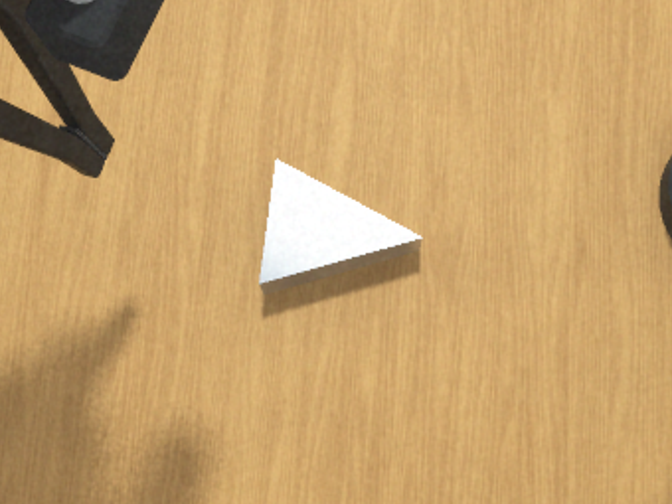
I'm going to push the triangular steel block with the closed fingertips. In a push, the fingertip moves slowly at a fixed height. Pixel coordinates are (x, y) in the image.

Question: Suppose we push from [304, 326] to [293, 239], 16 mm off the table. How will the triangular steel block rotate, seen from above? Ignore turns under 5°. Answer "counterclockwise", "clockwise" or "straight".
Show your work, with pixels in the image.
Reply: In the image, it goes mostly up.
The center of mass is at [320, 233].
The push's line passes left of the center of mass.
Pushing up, left of the center of mass, turns it clockwise.
Answer: clockwise
